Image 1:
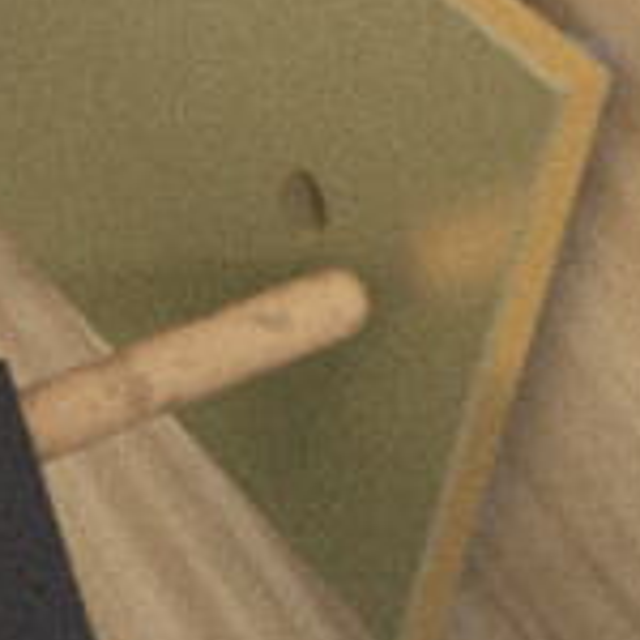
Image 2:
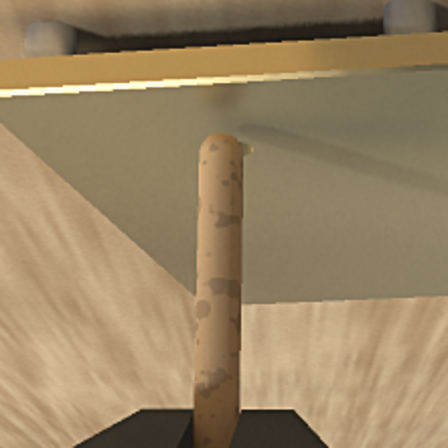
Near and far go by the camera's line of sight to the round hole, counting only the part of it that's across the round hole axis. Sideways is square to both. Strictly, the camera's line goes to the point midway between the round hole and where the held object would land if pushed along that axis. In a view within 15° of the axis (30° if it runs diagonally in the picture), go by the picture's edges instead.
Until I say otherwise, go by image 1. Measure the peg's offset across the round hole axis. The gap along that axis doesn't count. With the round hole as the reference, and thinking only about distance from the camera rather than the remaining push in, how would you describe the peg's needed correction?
Further from the camera

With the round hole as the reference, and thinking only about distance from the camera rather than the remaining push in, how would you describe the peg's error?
Closer to the camera than the target

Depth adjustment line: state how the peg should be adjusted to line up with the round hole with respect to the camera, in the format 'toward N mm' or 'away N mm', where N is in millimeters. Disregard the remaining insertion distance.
away 3.6 mm

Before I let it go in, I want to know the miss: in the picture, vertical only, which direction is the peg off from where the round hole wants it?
Down

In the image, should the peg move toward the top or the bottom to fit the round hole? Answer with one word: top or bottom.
top
